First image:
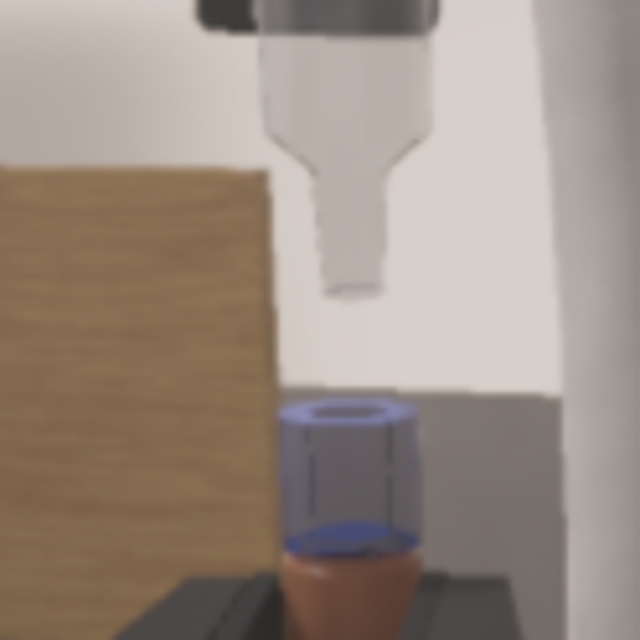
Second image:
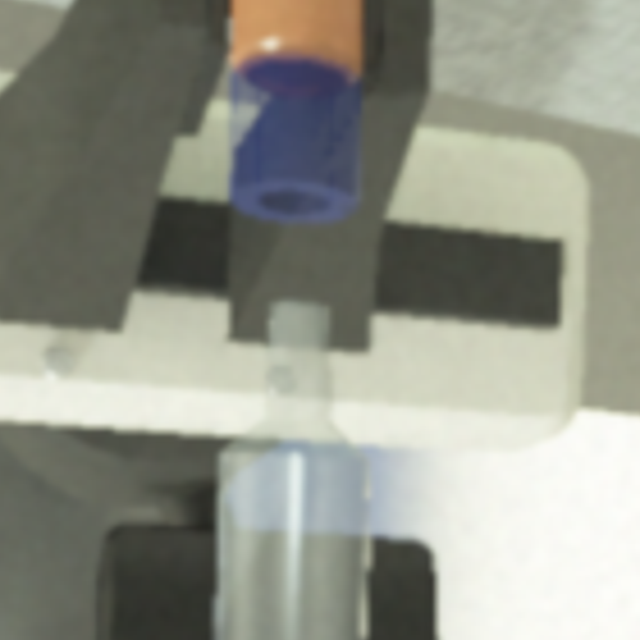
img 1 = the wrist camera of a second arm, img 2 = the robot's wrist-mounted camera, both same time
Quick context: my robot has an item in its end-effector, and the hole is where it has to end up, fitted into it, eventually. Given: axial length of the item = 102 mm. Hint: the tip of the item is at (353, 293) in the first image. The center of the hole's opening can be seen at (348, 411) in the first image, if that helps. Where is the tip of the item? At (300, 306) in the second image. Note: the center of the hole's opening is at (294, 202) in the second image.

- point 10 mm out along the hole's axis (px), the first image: (344, 285)
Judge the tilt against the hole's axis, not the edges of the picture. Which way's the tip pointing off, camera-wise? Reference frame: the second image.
Toward the camera.
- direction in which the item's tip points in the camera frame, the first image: [-0.02, 0.94, 0.34]
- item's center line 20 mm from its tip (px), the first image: (344, 34)
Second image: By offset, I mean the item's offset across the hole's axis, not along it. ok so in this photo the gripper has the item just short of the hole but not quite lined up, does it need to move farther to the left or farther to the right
farther to the left
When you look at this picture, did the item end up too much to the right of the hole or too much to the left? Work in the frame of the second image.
right
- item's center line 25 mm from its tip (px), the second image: (292, 596)
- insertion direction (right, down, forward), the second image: [0.02, -1.00, 0.02]
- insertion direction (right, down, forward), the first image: [0.00, 0.98, 0.20]
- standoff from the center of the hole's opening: 9.2 mm
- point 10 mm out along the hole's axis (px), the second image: (291, 317)
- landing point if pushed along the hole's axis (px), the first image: (357, 408)
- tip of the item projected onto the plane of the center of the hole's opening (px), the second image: (302, 199)
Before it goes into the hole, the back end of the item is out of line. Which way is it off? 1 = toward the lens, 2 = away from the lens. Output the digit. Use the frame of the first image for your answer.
1
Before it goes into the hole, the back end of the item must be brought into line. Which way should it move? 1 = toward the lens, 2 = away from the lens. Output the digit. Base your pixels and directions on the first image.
2
